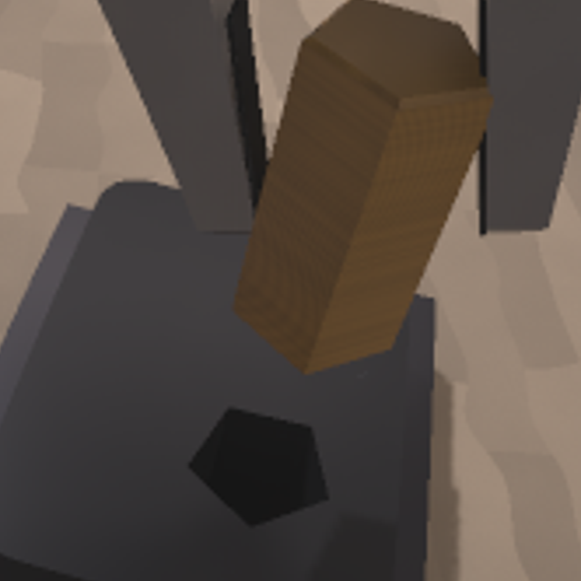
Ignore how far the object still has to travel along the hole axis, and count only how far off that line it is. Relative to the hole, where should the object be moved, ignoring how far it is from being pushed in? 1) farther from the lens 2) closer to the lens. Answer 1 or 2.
2
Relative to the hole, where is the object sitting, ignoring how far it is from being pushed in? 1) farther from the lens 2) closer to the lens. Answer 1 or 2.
1
